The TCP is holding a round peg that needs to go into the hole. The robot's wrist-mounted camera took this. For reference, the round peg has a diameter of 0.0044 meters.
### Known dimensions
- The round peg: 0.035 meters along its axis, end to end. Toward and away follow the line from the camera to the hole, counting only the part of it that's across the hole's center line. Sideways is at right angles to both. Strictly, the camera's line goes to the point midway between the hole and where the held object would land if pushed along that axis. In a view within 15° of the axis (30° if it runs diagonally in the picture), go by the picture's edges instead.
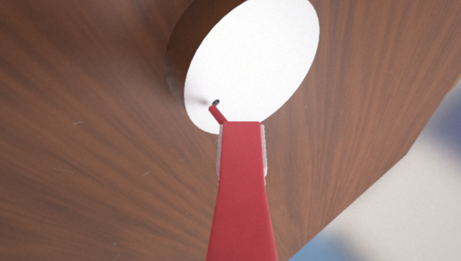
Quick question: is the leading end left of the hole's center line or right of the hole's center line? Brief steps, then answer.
Leading end at (211, 108), hole at (215, 102)
Gap along the axis ≈ 2.5 mm
Pushed straight in, it lands at (209, 105)
Its miss has a component of 6.4 px left
Scale that way ≈ 2.01 px/mm
Offset = 6.4 / 2.01 = 3.2 mm
=> Left
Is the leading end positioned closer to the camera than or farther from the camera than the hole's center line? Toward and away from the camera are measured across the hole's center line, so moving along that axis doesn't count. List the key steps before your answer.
Leading end at (211, 108), hole at (215, 102)
Gap along the axis ≈ 2.5 mm
Pushed straight in, it lands at (209, 105)
Its miss has a component of 2.4 px closer to the camera
Scale that way ≈ 1.25 px/mm
Offset = 2.4 / 1.25 = 1.9 mm
=> Closer
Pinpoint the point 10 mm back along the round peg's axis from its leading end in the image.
(222, 121)
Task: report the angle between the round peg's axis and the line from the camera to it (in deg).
52°
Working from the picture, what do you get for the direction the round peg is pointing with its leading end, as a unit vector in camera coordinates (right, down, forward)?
[-0.56, -0.58, 0.60]
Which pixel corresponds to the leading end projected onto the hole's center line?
(218, 105)
